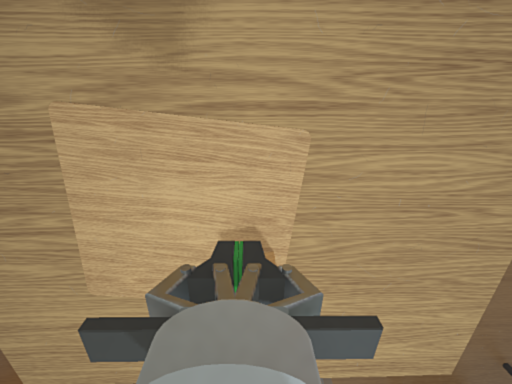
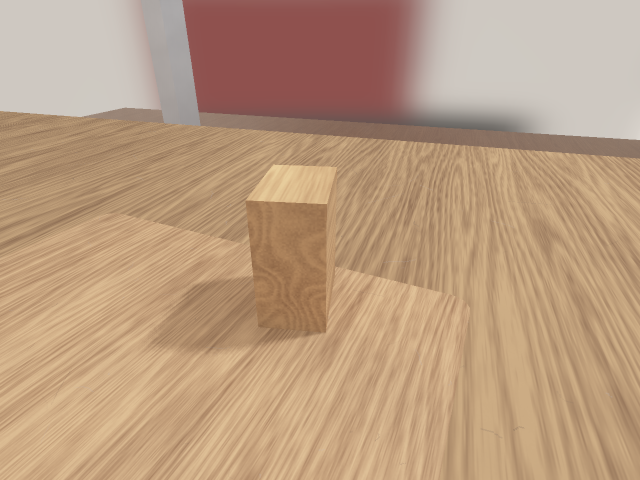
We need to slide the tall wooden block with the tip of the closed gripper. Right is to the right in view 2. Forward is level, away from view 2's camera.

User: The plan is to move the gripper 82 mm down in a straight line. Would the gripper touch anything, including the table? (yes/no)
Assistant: no
